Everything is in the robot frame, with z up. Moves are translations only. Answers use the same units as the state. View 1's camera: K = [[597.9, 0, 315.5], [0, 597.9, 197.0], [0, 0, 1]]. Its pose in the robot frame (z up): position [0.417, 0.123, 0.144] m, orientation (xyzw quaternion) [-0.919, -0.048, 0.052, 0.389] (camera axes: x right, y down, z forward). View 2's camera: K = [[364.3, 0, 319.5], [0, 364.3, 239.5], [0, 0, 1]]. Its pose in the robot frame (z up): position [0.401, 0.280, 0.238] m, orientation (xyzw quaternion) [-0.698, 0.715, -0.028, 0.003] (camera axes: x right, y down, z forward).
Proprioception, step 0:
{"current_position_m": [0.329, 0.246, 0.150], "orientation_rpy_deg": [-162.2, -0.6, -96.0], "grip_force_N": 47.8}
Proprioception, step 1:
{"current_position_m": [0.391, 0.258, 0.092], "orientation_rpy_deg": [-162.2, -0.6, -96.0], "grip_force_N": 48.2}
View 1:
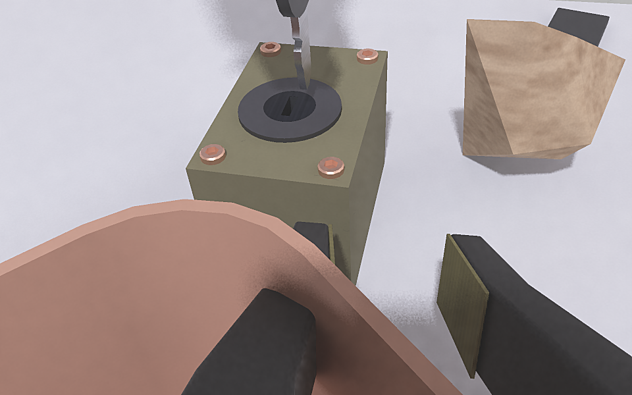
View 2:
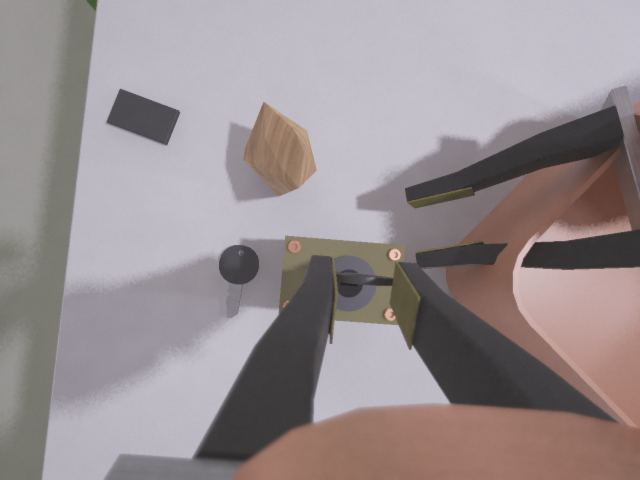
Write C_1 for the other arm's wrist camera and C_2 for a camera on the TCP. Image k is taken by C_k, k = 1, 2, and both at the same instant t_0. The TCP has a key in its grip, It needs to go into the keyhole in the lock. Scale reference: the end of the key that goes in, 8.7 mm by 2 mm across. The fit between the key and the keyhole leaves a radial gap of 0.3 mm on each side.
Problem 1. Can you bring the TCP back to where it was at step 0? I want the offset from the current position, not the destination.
[-0.062, -0.012, 0.058]
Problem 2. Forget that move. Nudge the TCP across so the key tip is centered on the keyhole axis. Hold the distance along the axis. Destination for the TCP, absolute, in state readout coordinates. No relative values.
[0.386, 0.259, 0.092]
